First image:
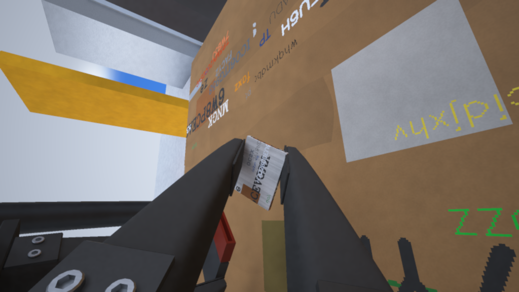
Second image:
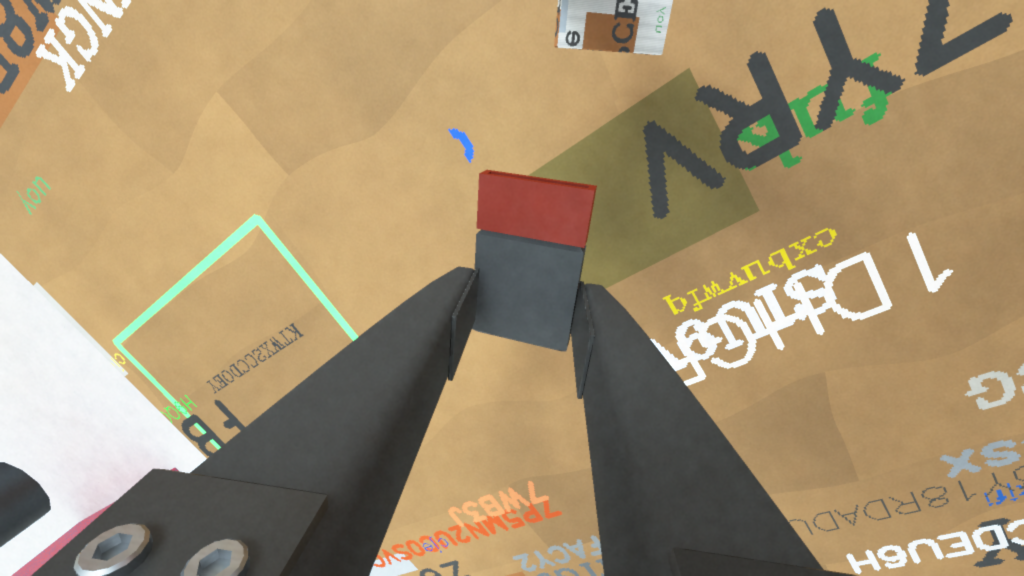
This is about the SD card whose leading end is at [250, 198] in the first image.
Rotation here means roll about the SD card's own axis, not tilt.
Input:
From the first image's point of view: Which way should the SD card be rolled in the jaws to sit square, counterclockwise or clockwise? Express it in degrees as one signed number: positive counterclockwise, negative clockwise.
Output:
+31

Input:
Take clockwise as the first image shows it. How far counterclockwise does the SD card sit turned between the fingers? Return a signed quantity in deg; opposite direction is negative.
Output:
-31

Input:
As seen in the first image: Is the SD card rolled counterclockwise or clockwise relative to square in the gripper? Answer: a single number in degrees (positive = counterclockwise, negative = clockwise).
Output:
-31

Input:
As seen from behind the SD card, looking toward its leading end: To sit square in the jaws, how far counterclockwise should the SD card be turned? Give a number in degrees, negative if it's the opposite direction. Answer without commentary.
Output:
+31
